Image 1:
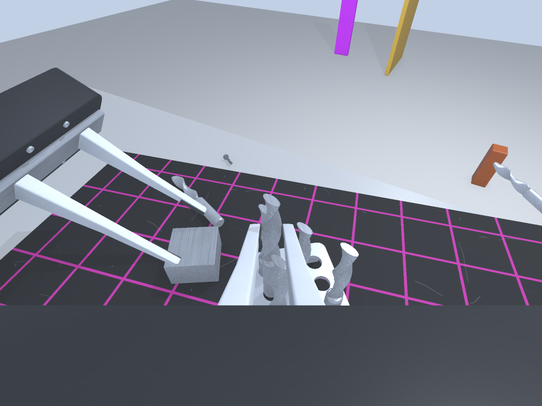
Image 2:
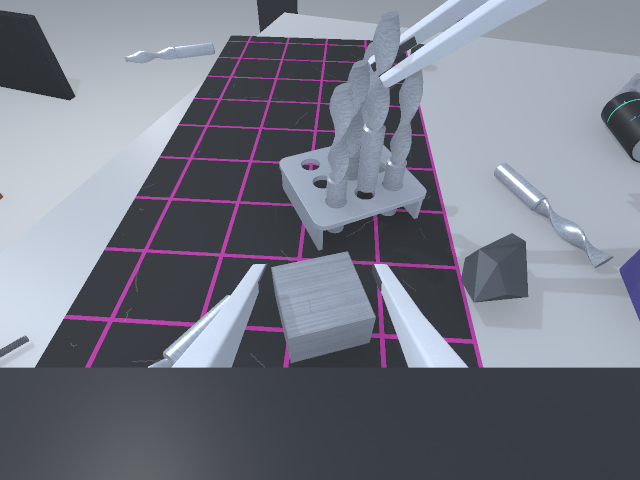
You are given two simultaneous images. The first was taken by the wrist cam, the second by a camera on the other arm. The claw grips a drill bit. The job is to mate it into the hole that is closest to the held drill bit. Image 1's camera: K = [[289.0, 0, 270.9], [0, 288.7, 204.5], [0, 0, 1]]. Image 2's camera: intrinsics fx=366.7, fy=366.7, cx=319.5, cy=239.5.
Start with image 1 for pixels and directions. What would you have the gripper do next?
It's lined up and straight, so guide it straight in.
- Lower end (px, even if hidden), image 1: (271, 290)
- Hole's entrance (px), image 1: (271, 293)
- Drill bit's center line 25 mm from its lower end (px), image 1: (271, 273)
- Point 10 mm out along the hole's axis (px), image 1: (271, 286)
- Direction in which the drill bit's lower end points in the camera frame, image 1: [0.00, 0.71, 0.71]
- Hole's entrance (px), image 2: (364, 192)
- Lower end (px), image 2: (366, 187)
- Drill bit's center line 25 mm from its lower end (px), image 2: (370, 155)
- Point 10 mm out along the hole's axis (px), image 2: (366, 180)
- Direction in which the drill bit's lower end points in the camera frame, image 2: [-0.01, 0.67, 0.75]
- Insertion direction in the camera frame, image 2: [-0.01, 0.67, 0.75]
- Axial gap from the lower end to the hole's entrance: 4 mm
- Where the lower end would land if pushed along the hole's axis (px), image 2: (365, 192)
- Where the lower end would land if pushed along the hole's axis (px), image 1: (271, 293)
